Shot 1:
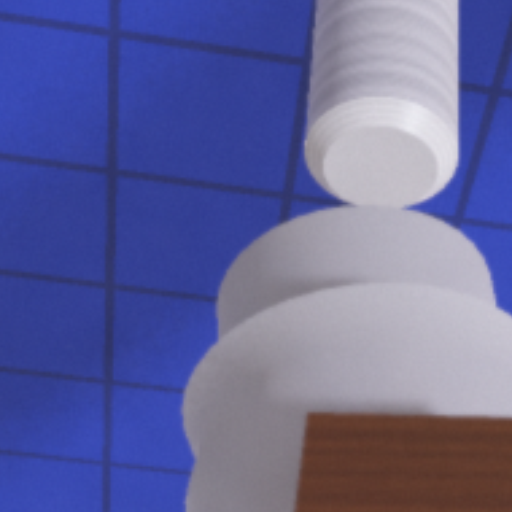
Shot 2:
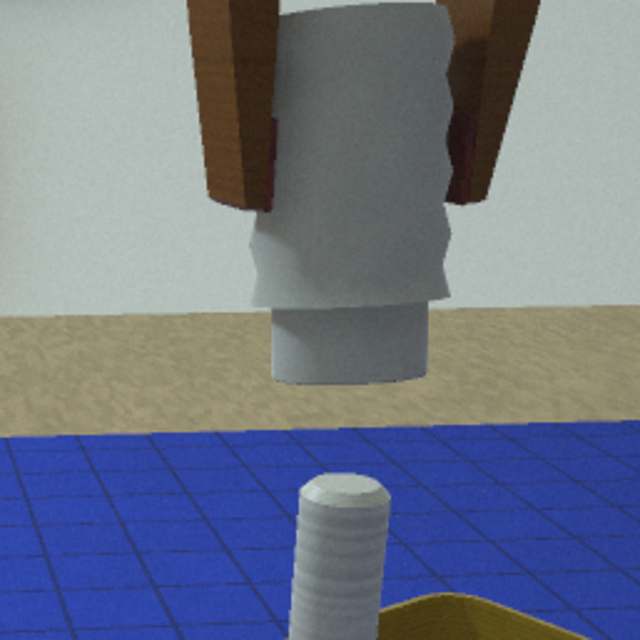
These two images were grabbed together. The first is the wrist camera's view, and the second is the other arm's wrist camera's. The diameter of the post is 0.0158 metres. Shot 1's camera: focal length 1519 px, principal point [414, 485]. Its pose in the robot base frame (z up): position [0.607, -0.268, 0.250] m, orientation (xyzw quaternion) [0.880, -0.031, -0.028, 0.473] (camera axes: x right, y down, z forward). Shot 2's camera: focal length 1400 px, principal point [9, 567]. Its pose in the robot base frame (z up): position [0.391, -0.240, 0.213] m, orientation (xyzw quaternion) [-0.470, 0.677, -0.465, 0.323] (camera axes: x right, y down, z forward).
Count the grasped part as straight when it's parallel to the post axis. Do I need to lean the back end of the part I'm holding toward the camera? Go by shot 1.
No.

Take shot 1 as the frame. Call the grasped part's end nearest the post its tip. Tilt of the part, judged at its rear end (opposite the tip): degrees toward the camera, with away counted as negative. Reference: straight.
1.9°

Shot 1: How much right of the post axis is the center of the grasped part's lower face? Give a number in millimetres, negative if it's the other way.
-2

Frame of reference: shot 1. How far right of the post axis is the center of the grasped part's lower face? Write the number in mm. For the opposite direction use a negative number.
-2

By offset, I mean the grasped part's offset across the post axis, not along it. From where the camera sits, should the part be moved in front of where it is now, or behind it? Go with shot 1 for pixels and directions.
behind

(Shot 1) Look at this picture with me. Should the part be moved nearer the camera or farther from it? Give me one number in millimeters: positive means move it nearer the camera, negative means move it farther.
-2 mm

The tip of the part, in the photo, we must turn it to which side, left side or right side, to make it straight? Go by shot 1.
right

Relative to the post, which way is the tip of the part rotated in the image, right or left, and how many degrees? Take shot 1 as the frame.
Left, 7.6 degrees

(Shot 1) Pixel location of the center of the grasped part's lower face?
[355, 302]

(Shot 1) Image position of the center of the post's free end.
[380, 169]

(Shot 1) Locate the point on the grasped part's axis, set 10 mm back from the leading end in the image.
[365, 385]

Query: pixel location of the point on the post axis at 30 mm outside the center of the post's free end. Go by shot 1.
[370, 404]

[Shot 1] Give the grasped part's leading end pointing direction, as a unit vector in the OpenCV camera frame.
[-0.11, -0.81, 0.57]

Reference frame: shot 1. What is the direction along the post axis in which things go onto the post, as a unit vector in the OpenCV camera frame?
[0.02, -0.83, 0.55]

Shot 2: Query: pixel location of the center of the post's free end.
[346, 483]

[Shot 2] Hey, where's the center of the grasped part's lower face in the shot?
[348, 375]

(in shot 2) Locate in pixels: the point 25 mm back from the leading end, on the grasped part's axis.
[348, 224]

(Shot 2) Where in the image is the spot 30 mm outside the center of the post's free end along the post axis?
[361, 313]

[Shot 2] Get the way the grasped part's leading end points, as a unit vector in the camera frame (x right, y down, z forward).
[0.06, 0.97, 0.24]

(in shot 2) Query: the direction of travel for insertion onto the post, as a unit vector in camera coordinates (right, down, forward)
[0.00, 0.93, 0.36]

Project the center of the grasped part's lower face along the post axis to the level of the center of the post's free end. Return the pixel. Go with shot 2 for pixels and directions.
[339, 487]

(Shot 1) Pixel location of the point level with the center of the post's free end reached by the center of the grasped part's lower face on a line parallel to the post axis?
[363, 152]
